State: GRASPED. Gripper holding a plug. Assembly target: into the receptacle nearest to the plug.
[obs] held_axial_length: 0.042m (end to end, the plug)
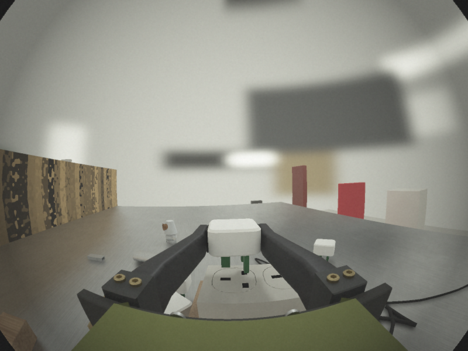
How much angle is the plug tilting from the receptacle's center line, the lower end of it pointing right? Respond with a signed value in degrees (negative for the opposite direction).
0
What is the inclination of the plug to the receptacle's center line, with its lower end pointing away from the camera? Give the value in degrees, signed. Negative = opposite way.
1
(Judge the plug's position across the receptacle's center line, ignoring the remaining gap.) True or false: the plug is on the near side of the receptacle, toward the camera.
False
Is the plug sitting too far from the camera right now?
Yes
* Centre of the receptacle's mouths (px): (234, 279)
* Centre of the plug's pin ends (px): (234, 266)
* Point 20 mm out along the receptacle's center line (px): (233, 259)
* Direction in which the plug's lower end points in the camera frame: [0.02, 1.00, -0.02]
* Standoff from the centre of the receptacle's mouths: 9 mm
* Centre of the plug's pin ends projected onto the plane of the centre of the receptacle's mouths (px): (234, 274)
